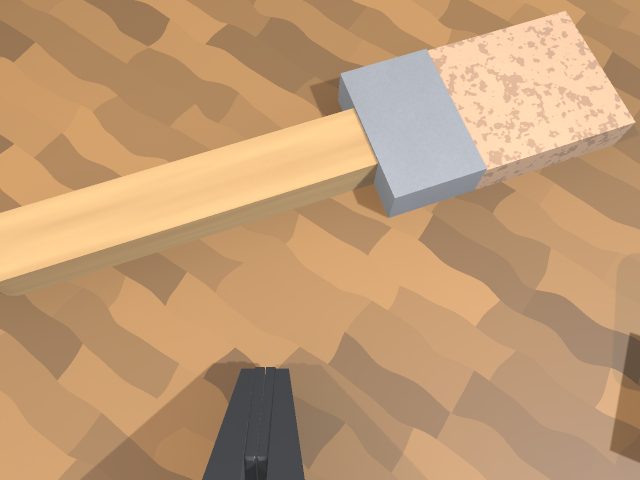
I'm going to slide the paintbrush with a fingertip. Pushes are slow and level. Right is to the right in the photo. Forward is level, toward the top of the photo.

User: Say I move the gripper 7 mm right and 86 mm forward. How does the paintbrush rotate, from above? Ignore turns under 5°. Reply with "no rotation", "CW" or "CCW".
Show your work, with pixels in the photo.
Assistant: The push goes from (266, 388) to (299, 81).
In the photo, it goes mostly up.
The center of mass is at (359, 147).
The push's line passes left of the center of mass.
Pushing up, left of the center of mass, turns it clockwise.
Answer: CW
